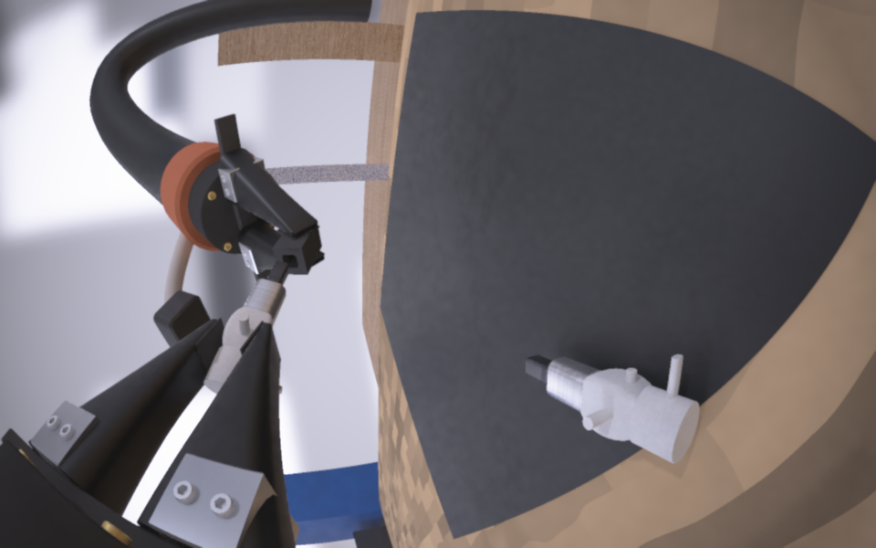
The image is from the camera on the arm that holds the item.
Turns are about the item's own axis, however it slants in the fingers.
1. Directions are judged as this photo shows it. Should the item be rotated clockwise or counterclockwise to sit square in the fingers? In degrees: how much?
counterclockwise, 18 degrees
